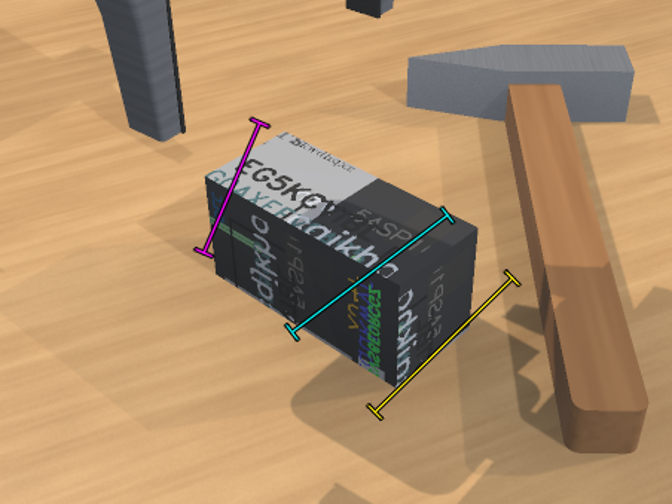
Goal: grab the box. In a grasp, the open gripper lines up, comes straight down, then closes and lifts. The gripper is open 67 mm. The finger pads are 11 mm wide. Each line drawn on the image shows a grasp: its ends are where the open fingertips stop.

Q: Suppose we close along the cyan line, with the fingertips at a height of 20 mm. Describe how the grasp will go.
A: It's held firmly, and lifts cleanly.
